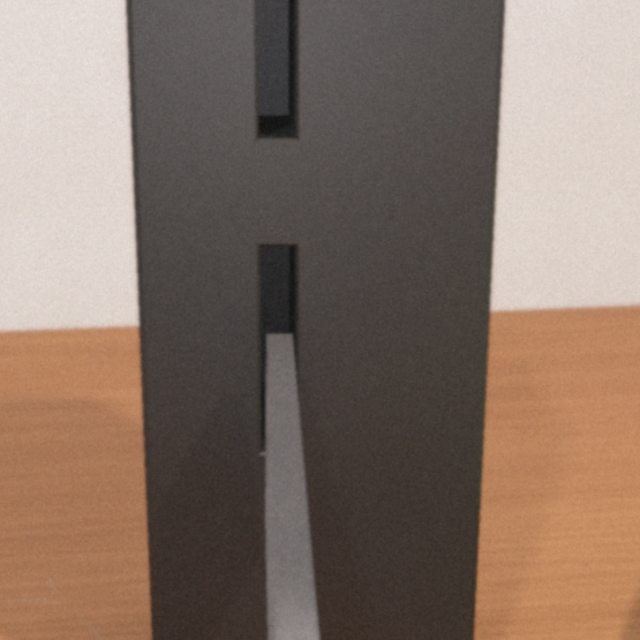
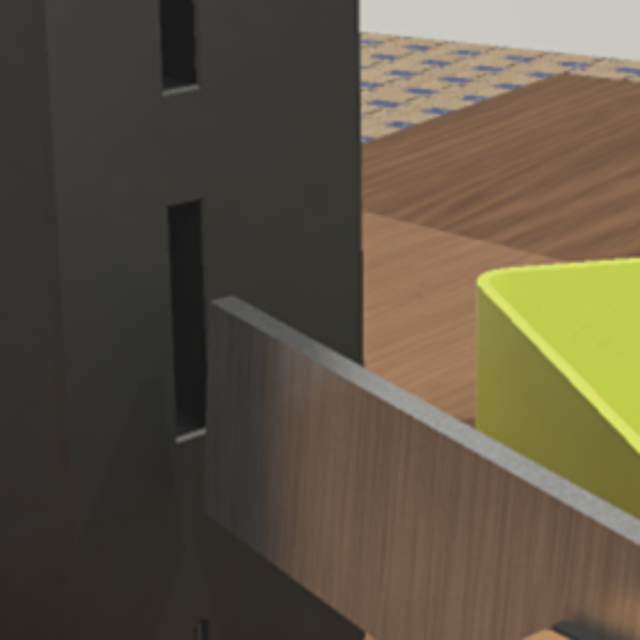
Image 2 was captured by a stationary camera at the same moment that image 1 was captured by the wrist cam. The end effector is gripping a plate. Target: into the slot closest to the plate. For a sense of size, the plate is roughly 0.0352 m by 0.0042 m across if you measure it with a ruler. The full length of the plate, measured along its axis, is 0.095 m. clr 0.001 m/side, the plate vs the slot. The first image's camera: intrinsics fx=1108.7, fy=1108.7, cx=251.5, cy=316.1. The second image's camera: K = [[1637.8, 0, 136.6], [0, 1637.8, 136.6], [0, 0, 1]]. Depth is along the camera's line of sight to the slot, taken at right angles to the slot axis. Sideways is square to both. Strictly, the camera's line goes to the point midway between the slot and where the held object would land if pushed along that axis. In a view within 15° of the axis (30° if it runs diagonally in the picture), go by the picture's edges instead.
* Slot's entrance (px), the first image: [278, 352]
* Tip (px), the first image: [278, 429]
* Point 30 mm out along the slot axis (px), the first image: [283, 416]
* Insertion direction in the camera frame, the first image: [0.00, -0.28, 0.96]
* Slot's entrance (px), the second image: [190, 321]
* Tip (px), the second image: [216, 404]
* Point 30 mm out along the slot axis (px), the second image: [318, 378]
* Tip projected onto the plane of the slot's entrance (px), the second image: [192, 392]
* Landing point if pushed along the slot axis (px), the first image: [277, 415]
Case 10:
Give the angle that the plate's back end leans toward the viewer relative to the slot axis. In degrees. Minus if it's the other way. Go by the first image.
-5.3
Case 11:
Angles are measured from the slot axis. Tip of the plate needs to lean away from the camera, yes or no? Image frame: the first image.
Yes
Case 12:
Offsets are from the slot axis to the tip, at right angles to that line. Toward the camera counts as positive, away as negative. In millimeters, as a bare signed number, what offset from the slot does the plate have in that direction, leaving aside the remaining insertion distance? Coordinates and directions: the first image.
-11.6
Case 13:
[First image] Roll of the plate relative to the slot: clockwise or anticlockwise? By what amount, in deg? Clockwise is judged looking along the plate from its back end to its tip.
Clockwise, 0.7°
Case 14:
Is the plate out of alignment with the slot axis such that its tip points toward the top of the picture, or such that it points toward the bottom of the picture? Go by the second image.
Up
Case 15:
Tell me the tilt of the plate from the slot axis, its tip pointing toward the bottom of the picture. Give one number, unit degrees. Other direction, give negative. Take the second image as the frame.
-4.5
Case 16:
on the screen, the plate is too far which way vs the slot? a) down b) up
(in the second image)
a
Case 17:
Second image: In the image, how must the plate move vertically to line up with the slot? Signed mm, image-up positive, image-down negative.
+9.7 mm
